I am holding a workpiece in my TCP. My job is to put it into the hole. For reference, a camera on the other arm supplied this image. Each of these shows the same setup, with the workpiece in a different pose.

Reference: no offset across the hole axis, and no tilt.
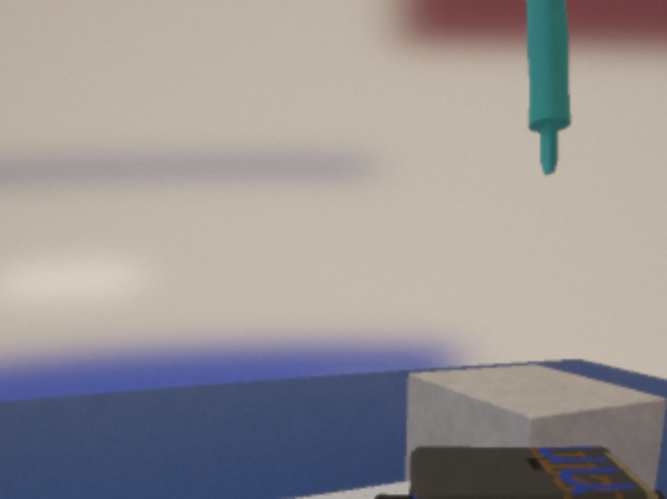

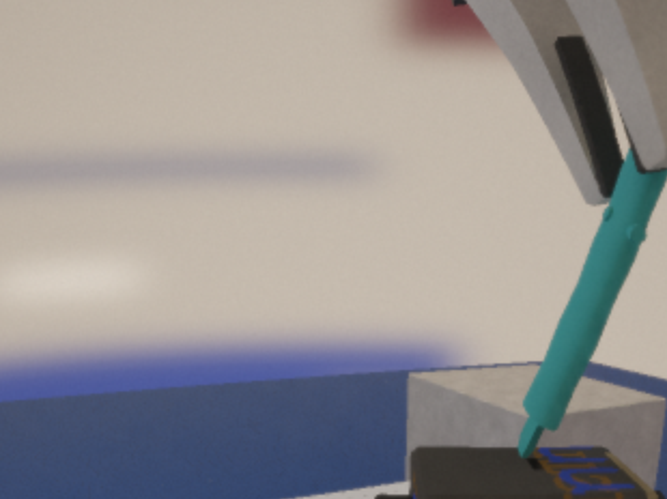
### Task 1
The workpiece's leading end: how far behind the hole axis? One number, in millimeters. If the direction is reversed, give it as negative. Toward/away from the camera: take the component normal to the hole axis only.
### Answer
2.4
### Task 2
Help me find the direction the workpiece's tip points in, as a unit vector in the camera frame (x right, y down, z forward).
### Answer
[-0.32, 0.87, 0.38]

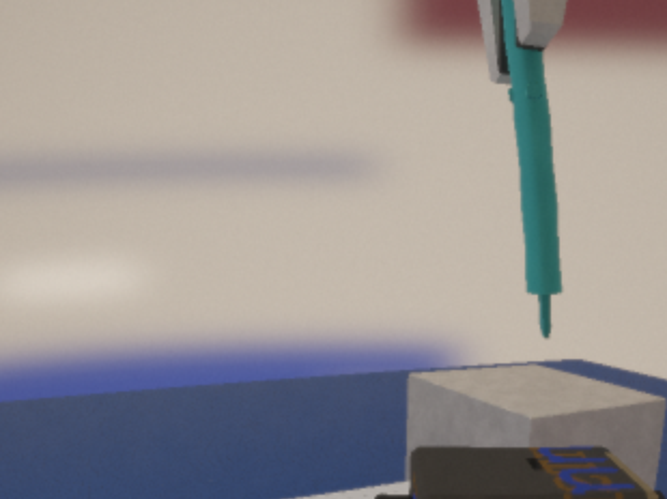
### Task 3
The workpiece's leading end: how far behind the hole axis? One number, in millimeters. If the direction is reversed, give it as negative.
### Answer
7.6
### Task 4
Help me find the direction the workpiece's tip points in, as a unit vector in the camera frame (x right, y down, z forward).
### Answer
[0.08, 0.97, 0.24]

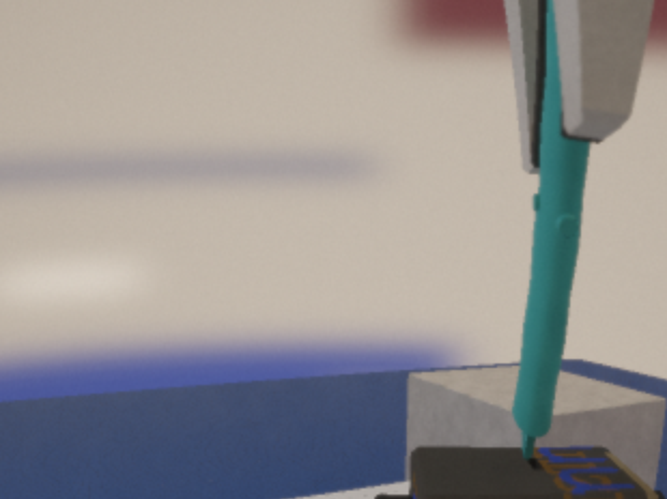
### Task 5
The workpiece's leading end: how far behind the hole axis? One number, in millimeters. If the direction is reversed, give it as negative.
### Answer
0.3
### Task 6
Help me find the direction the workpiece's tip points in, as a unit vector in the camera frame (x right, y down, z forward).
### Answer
[0.01, 0.83, 0.56]

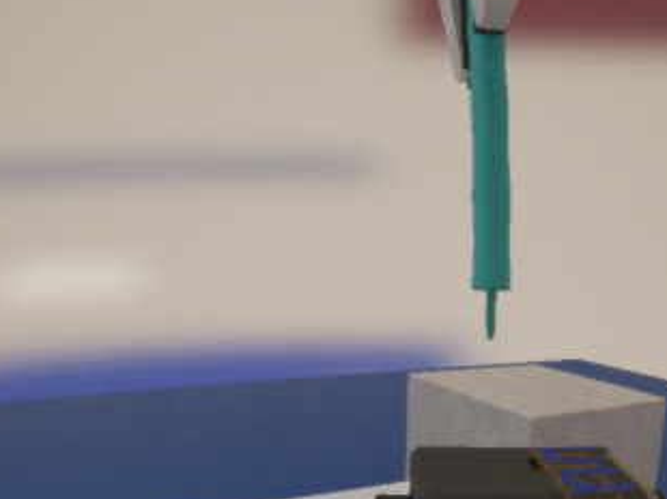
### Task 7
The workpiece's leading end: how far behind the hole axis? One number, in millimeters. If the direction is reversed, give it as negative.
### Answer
-2.4
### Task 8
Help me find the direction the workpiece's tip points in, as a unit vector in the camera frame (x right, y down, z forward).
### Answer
[-0.01, 0.99, 0.12]
